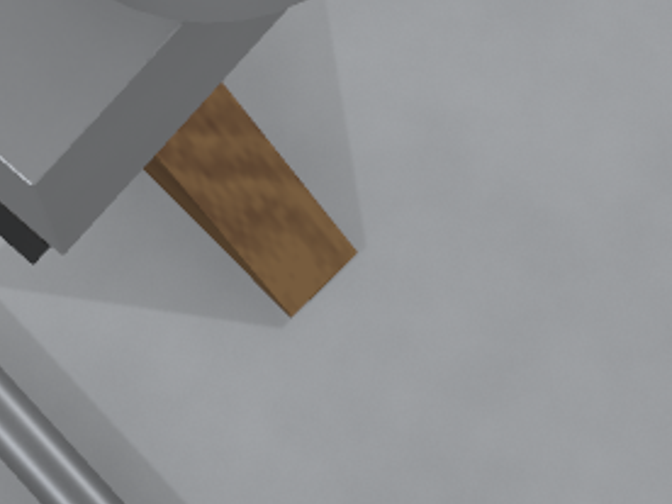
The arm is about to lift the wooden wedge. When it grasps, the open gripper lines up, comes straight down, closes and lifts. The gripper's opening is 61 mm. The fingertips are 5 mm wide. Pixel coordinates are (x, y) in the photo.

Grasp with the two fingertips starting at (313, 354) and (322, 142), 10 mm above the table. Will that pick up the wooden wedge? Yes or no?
No
